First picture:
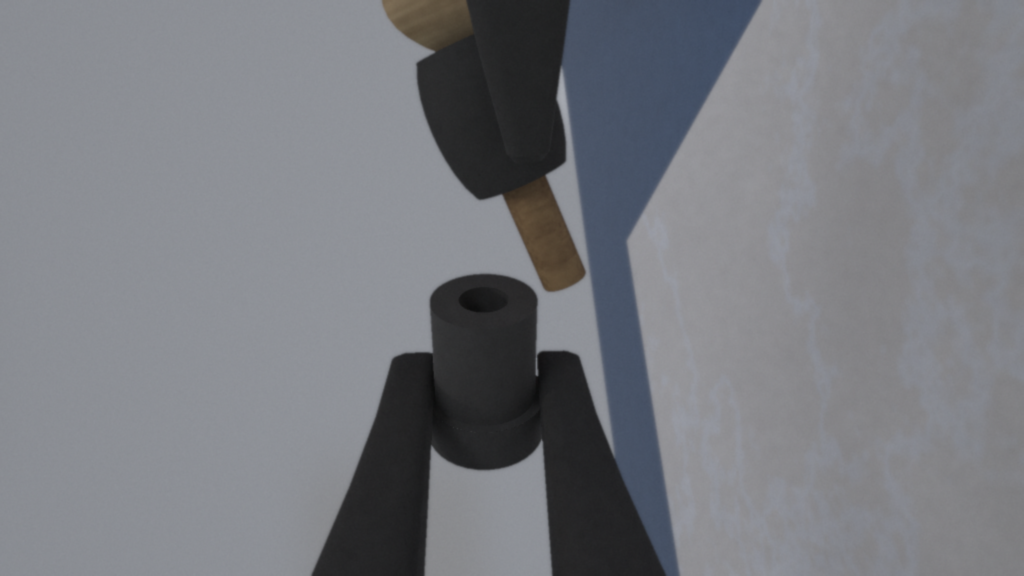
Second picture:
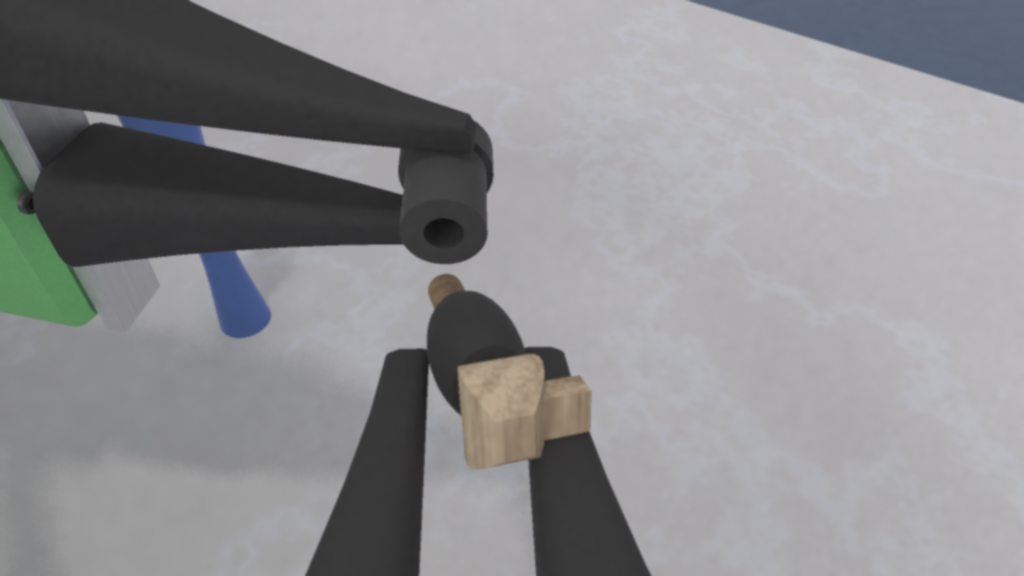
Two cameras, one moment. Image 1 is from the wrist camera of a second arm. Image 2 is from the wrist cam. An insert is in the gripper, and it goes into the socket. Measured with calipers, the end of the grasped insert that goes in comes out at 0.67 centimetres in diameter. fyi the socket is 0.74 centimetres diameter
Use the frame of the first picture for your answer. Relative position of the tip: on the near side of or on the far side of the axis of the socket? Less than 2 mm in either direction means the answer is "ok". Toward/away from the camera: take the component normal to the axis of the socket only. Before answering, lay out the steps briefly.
The first picture: tip at [565, 281], socket at [483, 299]
The second picture: tip at [444, 289], socket at [443, 233]
Let g be the gap along the axis, d the offset away from the first picture's camera, and s the offset to the right in the first picture
s ≈ 11.9 mm
In the first picture it looks 2.4 mm out along the axis: 0.86 g + 0.51 d - 0.04 s = 2.4
In the second picture it looks 0.6 mm across the axis (right is positive): 1.0 d - 0.05 s = 0.6
Solving: g = 2.6 mm, d = 1.2 mm
Final answer: ok

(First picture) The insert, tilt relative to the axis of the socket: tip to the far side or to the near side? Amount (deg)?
Near side, 11°

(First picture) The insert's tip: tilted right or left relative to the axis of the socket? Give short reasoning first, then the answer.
Tip at [565, 281]
30 mm back along its center line: [480, 84]
If it were straight, that would be at [576, 69]
The difference has a component of 95.5 px left
At about 7.79 px/mm, that's 95.5 / 7.79 = 12.3 mm
Its rear end leans asin(12.3 / 30) = 24° that way, so its tip points right
Final answer: Right

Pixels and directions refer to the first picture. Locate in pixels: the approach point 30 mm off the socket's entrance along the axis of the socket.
[480, 92]

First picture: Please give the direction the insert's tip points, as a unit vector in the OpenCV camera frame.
[0.40, 0.87, 0.28]

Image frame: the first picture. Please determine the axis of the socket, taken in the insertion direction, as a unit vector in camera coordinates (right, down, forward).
[-0.01, 0.87, 0.50]

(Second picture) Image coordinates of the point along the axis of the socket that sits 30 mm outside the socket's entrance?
[438, 368]

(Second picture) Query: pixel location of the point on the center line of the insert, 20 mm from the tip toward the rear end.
[467, 336]

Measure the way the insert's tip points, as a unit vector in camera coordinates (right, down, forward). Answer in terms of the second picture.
[-0.27, -0.39, 0.88]

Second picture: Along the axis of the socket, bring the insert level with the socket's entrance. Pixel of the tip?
[445, 279]

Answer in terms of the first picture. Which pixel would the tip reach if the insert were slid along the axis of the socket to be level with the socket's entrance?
[564, 296]
